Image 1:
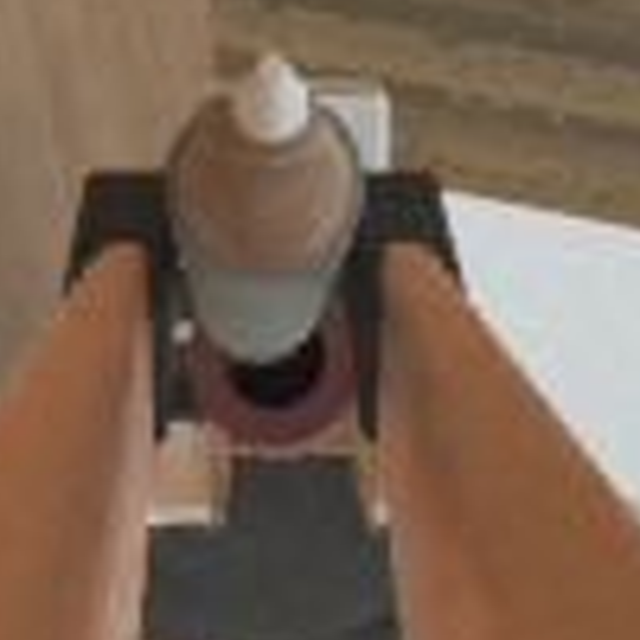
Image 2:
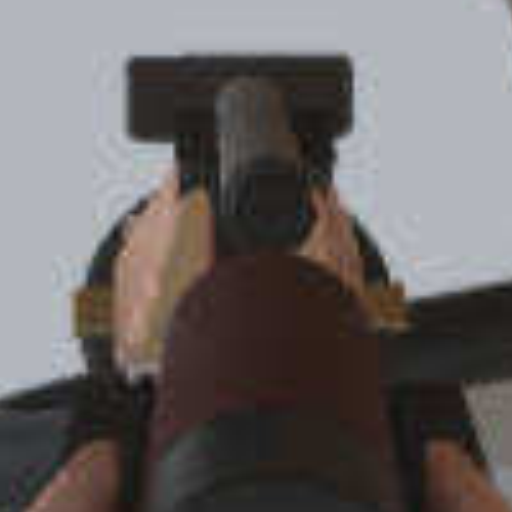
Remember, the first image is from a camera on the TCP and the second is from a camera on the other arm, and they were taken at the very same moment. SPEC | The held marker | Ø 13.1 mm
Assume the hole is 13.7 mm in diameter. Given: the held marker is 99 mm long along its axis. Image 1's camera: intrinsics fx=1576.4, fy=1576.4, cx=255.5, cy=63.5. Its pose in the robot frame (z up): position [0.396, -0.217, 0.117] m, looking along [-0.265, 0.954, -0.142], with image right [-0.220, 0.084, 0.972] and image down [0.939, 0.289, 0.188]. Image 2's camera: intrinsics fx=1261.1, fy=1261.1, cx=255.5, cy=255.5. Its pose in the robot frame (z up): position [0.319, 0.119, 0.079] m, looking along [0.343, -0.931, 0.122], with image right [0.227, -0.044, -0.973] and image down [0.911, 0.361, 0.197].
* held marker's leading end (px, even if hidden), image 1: (257, 302)
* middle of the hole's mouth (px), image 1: (274, 356)
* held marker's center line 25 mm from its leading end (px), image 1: (259, 271)
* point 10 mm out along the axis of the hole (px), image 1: (271, 348)
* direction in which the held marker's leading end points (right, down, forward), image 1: [-0.01, 0.26, 0.97]
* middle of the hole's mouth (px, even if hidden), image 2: (268, 346)
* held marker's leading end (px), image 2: (270, 218)
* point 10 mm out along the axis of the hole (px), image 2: (267, 311)
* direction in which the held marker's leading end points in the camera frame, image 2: [0.05, 0.33, -0.94]
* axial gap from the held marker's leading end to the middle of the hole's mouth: 39 mm
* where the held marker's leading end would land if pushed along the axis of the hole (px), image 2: (274, 331)
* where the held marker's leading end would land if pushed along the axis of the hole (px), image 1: (268, 342)
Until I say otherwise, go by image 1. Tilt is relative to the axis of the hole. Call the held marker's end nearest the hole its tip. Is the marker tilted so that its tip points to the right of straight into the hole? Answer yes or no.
no
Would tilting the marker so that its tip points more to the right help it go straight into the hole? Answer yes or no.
yes
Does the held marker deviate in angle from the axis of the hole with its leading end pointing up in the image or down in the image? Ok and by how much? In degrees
1° up
